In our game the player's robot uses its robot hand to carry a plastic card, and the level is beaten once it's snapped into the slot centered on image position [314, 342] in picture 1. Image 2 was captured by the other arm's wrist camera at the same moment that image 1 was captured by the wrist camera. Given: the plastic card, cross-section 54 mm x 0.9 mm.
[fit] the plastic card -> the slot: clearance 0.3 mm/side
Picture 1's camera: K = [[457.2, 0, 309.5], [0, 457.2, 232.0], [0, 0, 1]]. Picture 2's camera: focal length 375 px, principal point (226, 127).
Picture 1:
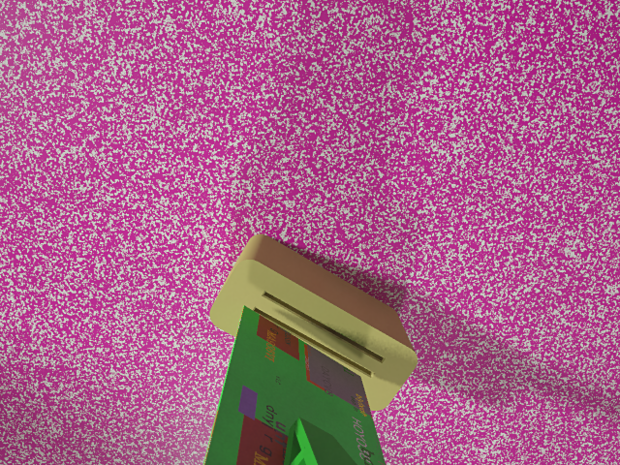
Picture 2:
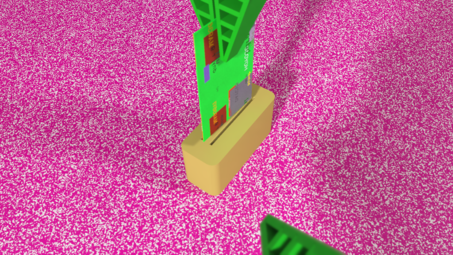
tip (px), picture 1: (303, 342)
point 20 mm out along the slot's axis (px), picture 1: (315, 369)
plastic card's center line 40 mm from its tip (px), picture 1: (307, 404)
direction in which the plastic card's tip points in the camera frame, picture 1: [-0.04, -0.23, 0.97]
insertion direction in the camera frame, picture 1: [0.00, -0.23, 0.97]
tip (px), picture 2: (228, 118)
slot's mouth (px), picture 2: (233, 119)
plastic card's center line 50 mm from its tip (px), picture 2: (227, 63)
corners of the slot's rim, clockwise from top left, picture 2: (252, 97), (253, 98), (212, 143), (210, 142)
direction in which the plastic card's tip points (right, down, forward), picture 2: [0.01, 0.66, 0.75]
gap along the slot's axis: 5.5 mm
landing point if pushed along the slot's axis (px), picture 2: (228, 123)
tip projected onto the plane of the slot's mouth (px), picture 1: (303, 335)

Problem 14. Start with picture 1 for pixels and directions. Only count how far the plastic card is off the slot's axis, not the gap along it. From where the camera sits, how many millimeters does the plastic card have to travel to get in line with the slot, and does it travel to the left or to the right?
4.3 mm, to the right

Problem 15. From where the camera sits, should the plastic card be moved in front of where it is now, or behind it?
behind

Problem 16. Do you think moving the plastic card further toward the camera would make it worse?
Yes

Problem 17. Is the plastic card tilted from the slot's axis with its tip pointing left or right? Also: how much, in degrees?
left, 2°

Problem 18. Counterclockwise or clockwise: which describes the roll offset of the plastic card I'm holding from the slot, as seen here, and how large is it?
Clockwise, 3°.

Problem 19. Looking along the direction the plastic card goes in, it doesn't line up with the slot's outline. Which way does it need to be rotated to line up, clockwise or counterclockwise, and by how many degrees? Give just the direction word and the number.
counterclockwise 3
